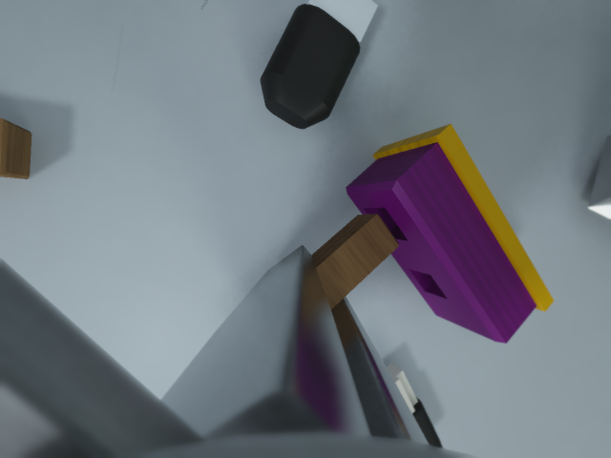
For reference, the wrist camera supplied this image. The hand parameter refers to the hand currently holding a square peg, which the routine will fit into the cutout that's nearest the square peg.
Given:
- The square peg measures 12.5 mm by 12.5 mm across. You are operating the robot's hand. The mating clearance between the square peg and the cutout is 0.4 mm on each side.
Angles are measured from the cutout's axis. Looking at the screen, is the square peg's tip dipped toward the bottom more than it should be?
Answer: Yes

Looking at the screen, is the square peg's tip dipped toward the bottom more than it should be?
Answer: Yes
